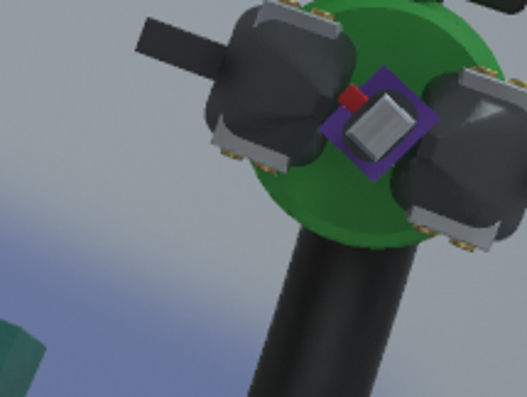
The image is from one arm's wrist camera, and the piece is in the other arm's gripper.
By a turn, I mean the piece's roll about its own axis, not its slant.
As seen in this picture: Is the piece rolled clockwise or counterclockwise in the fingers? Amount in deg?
clockwise, 24.2°

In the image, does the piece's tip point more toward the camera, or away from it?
toward

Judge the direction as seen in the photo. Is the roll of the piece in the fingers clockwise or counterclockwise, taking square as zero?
clockwise

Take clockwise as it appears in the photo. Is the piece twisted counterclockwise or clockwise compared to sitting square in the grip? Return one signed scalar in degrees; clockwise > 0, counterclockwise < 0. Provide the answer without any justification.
24.2
